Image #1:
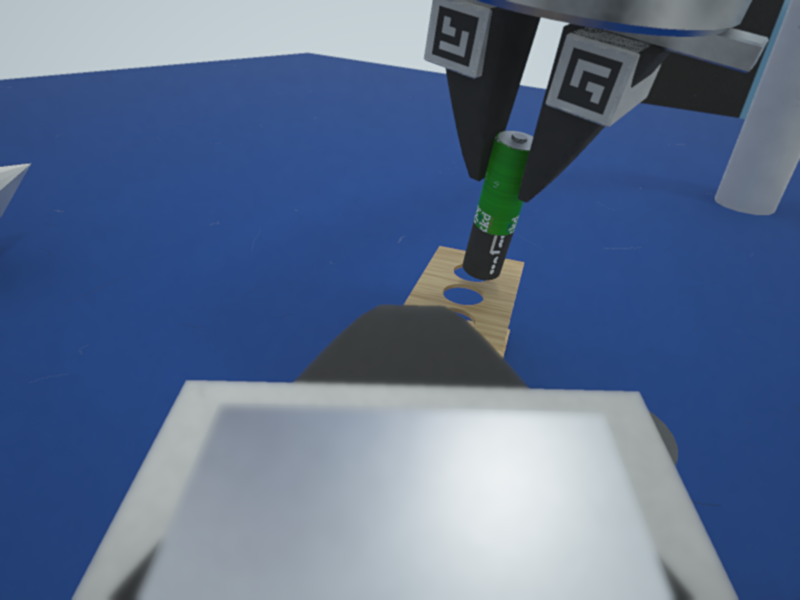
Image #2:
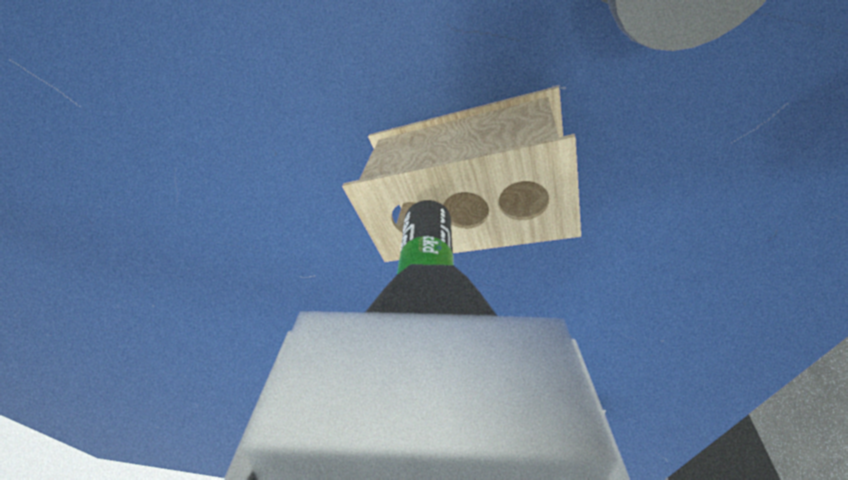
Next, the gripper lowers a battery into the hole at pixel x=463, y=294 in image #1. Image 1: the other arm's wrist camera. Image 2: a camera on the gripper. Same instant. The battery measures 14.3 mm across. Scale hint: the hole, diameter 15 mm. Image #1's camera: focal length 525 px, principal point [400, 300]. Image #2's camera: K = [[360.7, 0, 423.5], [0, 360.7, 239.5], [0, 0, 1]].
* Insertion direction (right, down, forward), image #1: [-0.07, 0.86, 0.51]
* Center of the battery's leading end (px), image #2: [428, 219]
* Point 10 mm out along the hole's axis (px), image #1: [467, 269]
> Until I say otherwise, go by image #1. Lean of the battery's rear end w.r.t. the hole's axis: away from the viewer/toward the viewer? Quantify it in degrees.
Toward, 9°
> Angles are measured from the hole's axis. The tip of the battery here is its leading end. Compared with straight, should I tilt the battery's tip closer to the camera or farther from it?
Closer to the camera.
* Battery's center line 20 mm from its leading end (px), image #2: [426, 259]
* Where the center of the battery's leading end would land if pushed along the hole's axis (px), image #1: [478, 282]
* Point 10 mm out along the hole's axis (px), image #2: [463, 232]
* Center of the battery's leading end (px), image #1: [481, 268]
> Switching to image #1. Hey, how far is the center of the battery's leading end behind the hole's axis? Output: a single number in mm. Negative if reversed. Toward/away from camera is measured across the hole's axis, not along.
+10.1
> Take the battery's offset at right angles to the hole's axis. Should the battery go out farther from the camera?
No
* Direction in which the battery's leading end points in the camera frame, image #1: [-0.13, 0.74, 0.66]
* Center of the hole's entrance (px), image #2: [465, 211]
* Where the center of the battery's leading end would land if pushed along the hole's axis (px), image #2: [430, 207]
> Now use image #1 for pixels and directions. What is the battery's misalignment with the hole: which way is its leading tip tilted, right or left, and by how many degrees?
Left, 5 degrees
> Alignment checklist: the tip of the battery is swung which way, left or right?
left
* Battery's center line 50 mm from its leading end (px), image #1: [518, 140]
